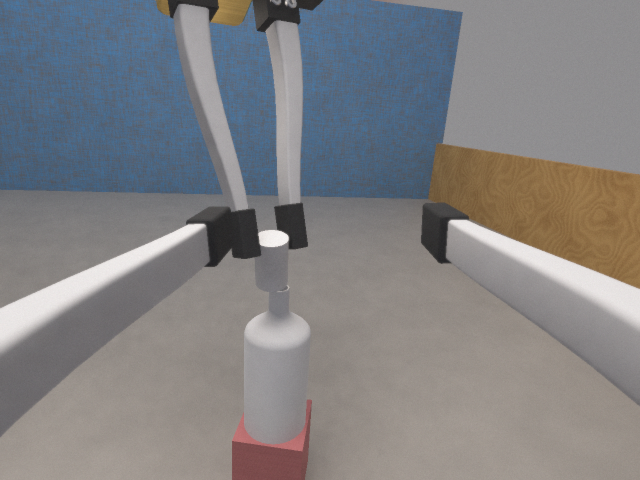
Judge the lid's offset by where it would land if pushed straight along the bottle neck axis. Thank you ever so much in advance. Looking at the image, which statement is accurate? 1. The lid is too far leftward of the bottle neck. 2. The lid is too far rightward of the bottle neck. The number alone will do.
1
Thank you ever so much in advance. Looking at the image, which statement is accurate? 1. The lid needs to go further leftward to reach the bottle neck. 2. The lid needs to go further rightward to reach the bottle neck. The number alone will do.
2
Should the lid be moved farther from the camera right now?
Yes
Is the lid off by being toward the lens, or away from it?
Toward the lens, 7.4 mm.
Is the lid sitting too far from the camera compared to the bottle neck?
No
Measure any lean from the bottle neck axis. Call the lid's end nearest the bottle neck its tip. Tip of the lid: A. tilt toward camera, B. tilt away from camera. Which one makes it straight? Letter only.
A
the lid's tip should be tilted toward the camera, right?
yes
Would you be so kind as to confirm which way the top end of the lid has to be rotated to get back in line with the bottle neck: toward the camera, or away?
Away
